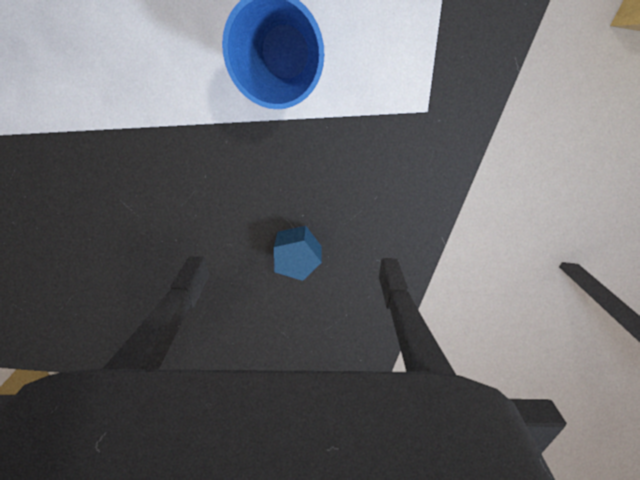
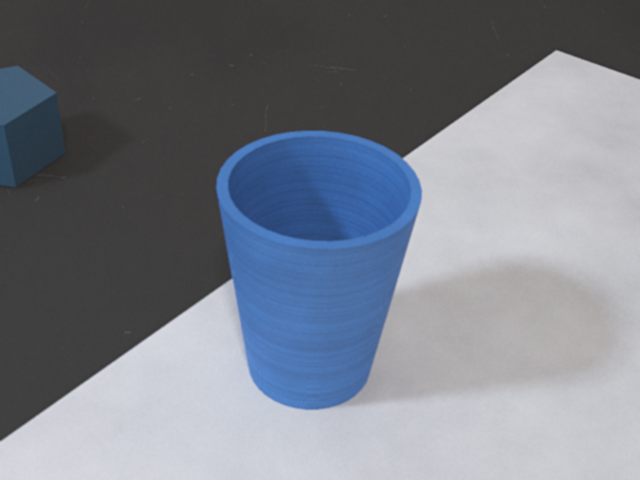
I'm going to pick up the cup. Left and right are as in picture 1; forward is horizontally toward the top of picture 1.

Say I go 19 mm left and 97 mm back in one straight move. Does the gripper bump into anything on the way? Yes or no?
No
